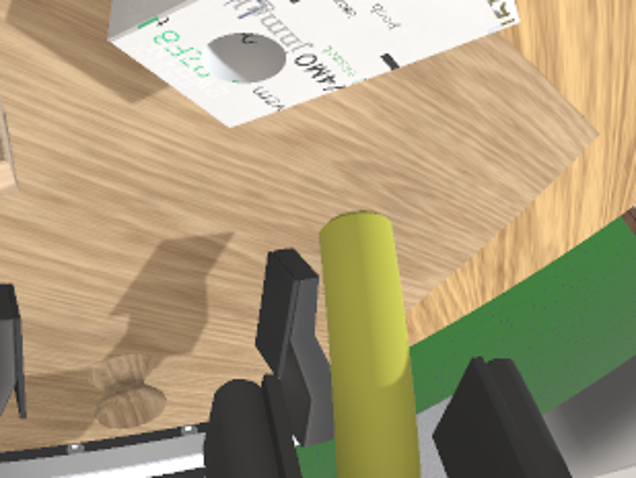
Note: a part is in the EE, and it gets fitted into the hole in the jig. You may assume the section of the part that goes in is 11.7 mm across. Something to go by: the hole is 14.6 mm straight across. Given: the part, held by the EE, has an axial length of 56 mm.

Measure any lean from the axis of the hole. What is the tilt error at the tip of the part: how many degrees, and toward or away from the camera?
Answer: 4° away from the camera

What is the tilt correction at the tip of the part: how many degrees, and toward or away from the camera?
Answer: 4° toward the camera

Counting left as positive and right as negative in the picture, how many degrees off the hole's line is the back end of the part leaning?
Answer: -5°

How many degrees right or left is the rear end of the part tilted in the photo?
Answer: 5° right.

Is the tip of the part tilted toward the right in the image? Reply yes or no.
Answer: no

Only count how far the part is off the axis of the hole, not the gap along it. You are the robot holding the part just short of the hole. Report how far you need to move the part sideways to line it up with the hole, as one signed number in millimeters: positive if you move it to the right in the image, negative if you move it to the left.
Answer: -17 mm

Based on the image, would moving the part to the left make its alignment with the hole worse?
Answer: No

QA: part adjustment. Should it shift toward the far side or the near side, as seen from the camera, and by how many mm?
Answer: Near side, 8 mm

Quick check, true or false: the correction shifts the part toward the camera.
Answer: True

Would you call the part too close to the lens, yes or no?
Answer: No
